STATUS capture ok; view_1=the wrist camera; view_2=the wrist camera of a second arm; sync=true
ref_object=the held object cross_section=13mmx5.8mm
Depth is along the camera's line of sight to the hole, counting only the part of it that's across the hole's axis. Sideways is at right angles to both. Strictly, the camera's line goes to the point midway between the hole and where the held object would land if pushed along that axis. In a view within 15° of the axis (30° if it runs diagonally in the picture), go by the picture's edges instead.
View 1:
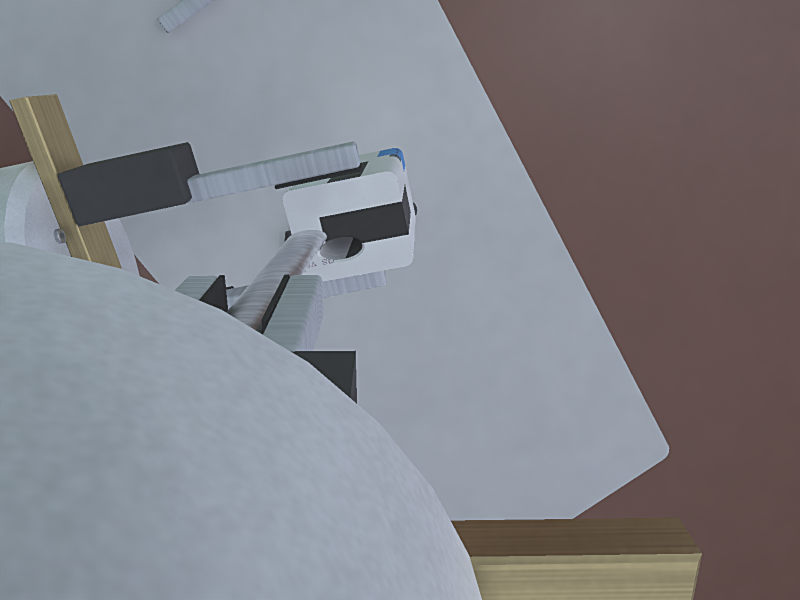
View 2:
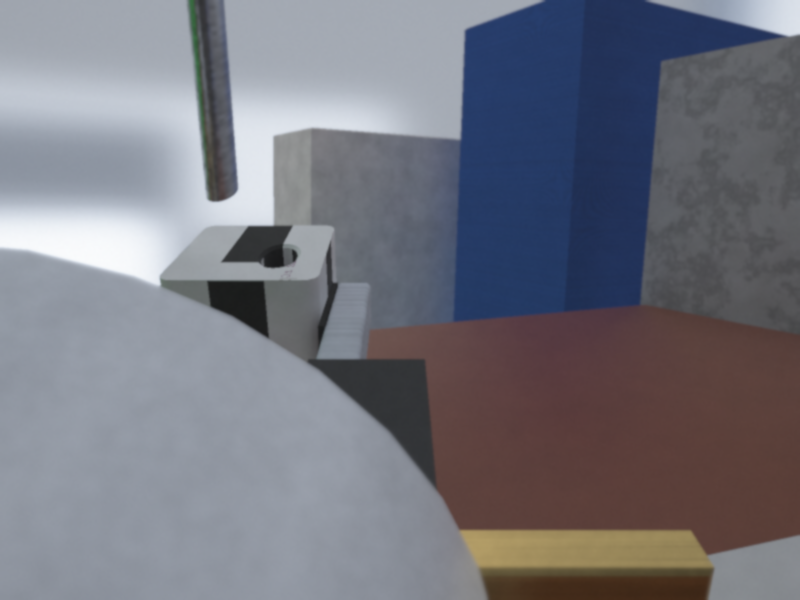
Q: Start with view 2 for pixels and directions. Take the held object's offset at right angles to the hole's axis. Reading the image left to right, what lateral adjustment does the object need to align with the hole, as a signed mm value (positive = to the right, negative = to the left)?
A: +10.4 mm
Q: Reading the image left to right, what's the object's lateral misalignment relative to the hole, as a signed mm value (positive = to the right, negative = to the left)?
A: -10.4 mm
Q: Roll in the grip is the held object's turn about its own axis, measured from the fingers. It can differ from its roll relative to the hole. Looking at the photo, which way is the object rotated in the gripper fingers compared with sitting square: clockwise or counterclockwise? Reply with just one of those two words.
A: counterclockwise
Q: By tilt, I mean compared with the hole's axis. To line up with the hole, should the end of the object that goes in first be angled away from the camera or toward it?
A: toward
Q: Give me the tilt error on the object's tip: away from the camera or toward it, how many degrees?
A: Away from the camera, 5°
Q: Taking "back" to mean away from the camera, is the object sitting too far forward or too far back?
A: too far forward
